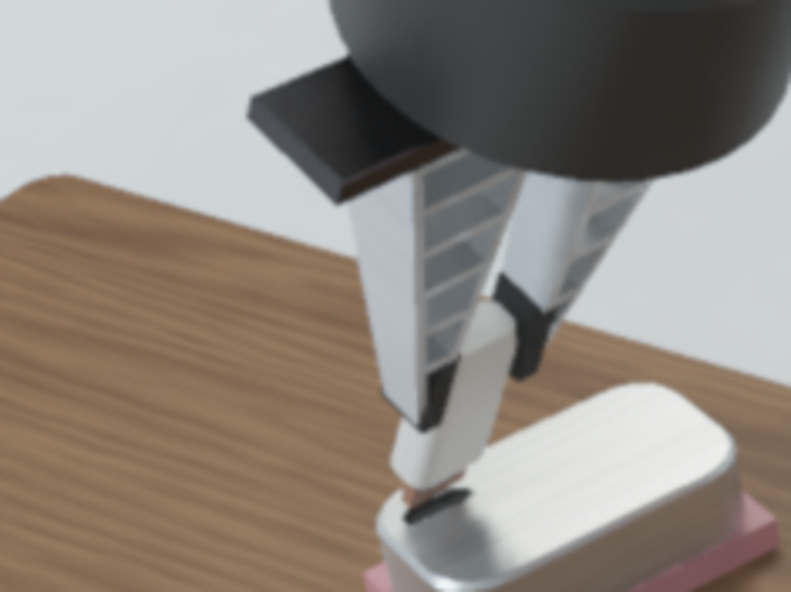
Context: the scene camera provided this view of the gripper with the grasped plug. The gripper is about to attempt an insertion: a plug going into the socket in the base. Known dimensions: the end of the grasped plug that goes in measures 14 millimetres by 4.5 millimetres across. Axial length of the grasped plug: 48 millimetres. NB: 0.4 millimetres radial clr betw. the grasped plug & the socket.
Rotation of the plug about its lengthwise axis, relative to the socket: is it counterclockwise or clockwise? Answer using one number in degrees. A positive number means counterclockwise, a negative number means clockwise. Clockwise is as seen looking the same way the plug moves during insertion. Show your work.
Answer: Across its lower end, its midline runs from (422, 479) to (436, 494)
Matched to the socket, that would run from (424, 479) to (434, 495)
So it's rolled about 12° counterclockwise
So: 12
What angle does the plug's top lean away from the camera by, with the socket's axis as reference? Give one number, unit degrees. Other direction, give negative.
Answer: -19
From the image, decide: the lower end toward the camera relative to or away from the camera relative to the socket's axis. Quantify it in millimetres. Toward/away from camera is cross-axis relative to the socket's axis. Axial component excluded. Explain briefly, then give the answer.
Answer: Lower end at (429, 487), socket at (436, 504)
Gap along the axis ≈ 3.9 mm
Pushed straight in, it lands at (433, 503)
Its miss has a component of 1.6 px away from the camera
Scale that way ≈ 2.92 px/mm
Offset = 1.6 / 2.92 = 0.5 mm
So: away, 0.5 mm
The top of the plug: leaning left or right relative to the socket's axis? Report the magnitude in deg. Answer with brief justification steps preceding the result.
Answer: Lower end at (429, 487)
30 mm back along its center line: (457, 388)
If it were straight, that would be at (400, 362)
The difference has a component of 49.4 px right
At about 5.38 px/mm, that's 49.4 / 5.38 = 9.2 mm
Its top leans asin(9.2 / 30) = 18° that way, so its lower end points left
So: right, 18 degrees
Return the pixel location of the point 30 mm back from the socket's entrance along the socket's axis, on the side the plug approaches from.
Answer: (407, 379)
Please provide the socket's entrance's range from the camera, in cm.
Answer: 63.3 cm
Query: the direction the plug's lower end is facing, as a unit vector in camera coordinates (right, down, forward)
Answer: [-0.32, 0.69, 0.65]
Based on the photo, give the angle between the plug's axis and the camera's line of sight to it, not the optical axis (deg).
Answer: 40 degrees
